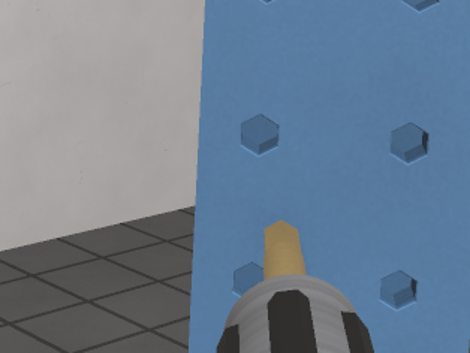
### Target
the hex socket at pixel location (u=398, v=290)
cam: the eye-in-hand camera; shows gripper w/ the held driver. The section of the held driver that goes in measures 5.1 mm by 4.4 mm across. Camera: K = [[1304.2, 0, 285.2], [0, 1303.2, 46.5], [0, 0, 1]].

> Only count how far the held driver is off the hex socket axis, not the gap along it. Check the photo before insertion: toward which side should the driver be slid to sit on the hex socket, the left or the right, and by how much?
The right, 14.7 mm
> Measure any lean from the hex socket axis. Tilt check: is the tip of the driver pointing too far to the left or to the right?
left
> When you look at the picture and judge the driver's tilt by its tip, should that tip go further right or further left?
The tip should go further right.
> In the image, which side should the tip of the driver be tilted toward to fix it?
Right
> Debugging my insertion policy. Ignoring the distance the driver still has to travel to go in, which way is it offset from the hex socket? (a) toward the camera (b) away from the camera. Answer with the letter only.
a
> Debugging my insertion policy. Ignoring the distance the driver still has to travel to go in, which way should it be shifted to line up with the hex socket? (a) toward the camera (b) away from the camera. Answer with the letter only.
b
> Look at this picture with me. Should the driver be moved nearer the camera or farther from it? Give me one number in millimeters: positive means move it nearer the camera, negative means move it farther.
-9.6 mm
